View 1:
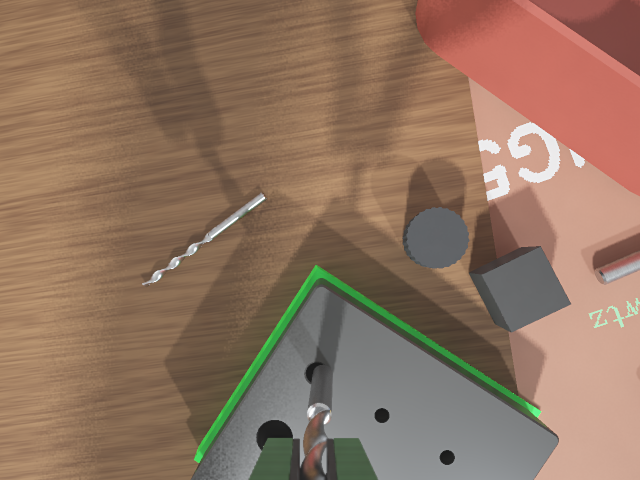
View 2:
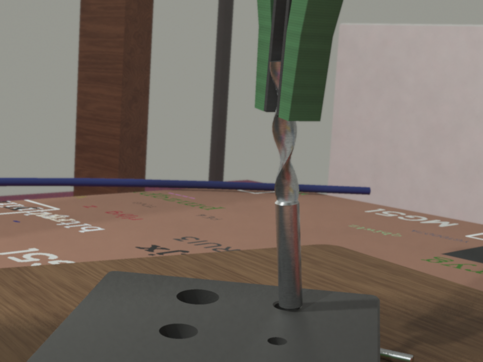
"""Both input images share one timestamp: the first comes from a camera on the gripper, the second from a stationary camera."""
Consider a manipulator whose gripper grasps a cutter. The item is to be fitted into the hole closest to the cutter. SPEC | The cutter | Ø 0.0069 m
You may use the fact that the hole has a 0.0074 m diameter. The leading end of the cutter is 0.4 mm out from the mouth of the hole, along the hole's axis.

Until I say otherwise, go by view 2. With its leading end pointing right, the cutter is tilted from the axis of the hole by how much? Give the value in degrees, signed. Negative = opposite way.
5
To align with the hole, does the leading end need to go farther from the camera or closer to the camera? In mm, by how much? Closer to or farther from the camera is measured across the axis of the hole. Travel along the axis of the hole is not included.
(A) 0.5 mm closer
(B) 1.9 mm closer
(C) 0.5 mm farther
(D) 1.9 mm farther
D
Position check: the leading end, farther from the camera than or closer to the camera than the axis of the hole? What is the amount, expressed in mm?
1.9 mm closer
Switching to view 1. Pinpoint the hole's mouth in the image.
(316, 373)
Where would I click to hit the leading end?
(322, 373)
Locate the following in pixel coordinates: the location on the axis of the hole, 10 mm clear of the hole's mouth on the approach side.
(316, 382)
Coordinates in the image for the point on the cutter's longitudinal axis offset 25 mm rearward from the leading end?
(320, 405)
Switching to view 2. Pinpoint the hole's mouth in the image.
(287, 305)
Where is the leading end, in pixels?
(290, 306)
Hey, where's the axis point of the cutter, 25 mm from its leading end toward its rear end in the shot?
(287, 223)
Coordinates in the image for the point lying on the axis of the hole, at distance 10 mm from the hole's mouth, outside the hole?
(289, 272)
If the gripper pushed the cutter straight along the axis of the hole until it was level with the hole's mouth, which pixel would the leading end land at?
(290, 307)
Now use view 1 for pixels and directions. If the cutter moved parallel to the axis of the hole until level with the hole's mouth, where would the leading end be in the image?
(322, 373)
